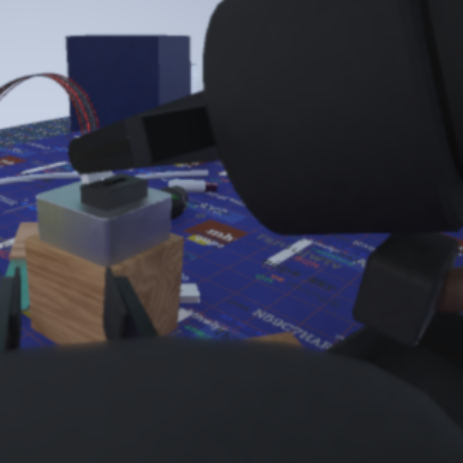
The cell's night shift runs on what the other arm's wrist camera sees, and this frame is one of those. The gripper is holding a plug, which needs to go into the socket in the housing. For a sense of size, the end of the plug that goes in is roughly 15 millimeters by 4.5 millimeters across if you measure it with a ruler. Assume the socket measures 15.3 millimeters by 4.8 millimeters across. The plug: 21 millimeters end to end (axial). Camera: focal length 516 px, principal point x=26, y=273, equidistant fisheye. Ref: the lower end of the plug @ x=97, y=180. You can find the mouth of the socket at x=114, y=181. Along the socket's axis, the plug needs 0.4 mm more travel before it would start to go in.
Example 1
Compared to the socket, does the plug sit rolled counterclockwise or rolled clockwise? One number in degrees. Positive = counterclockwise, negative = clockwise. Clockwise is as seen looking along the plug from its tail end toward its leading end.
-1

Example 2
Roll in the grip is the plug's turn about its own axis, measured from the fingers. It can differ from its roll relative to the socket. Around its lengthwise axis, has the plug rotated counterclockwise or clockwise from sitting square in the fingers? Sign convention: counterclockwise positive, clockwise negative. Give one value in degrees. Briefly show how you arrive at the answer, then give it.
Across its leading end, its midline runs from x=85, y=183 to x=108, y=176
Square in the fingers, that would run from x=85, y=183 to x=108, y=176
So it's rolled about 0°
Final answer: 0

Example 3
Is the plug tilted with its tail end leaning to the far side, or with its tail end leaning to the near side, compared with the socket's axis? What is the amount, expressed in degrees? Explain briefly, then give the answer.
If it were straight, the plug would be seen about 73° from end-on
It's seen about 79° from end-on
Its tail end leans 79 - 73 = 6° to the far side, so its leading end points to the near side
Final answer: far side, 6°

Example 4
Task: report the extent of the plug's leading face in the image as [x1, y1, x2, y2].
[82, 176, 112, 184]

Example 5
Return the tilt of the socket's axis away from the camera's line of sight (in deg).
73°

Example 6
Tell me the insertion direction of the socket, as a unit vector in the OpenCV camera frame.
[0.07, 0.89, 0.45]
